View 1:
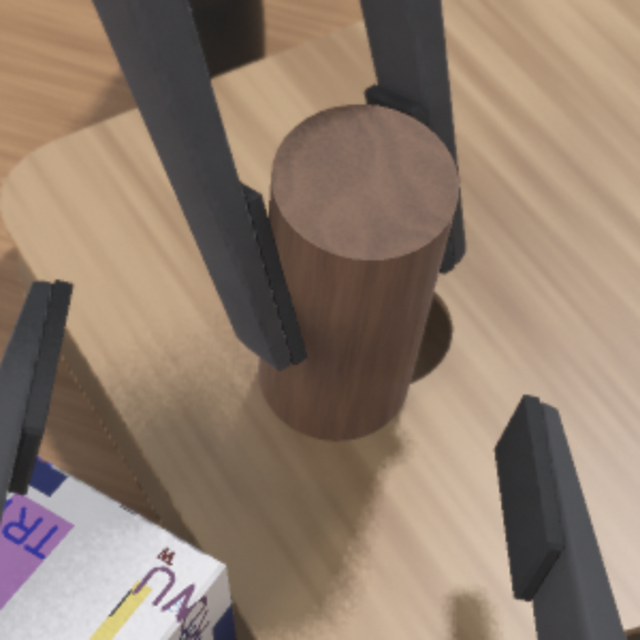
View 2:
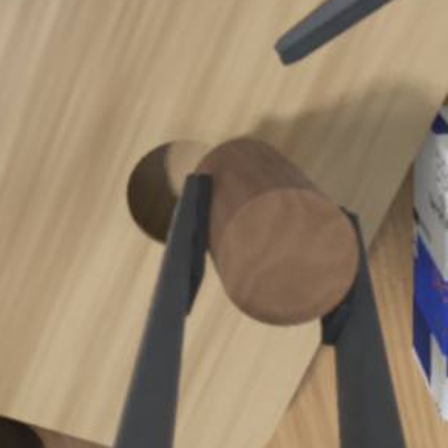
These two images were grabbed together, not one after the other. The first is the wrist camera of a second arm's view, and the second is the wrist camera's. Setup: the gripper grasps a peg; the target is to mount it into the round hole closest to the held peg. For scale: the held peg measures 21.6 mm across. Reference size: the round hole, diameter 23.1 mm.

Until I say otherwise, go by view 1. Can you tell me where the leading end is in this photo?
[334, 372]
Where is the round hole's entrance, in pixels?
[374, 327]
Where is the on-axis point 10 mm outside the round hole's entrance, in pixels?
[375, 283]
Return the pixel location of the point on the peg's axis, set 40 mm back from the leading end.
[360, 214]
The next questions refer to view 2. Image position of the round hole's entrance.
[186, 195]
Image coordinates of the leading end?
[244, 193]
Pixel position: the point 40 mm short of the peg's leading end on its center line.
[280, 246]
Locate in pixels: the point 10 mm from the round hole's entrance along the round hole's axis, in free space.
[186, 215]
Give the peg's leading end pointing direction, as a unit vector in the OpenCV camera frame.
[-0.21, -0.22, 0.95]
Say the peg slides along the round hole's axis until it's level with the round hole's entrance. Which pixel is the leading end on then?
[243, 189]
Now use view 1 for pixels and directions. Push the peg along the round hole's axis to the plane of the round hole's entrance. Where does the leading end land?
[334, 381]
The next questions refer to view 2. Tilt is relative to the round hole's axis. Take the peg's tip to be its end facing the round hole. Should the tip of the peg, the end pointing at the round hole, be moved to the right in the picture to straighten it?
Yes
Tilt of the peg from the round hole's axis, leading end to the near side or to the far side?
Far side
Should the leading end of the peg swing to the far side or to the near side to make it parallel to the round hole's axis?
Near side
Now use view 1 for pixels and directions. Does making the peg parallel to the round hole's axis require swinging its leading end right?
Yes
